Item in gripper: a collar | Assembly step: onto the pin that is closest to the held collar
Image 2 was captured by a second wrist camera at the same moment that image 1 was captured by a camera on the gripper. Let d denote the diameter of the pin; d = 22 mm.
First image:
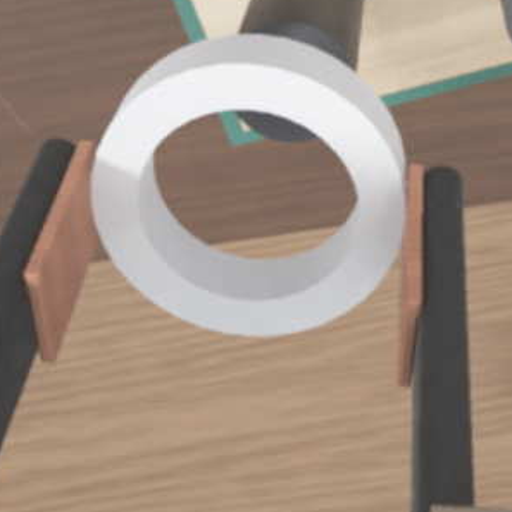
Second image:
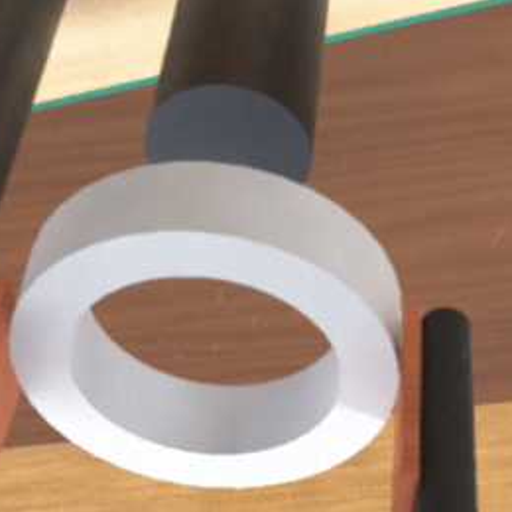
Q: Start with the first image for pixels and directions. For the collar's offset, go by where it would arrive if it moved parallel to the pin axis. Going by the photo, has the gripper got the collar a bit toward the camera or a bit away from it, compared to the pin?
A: A bit away from the camera, 1.9 mm.

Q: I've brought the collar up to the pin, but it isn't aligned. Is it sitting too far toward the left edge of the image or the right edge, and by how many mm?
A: The left edge, 1.5 mm

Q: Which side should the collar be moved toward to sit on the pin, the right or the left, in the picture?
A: right
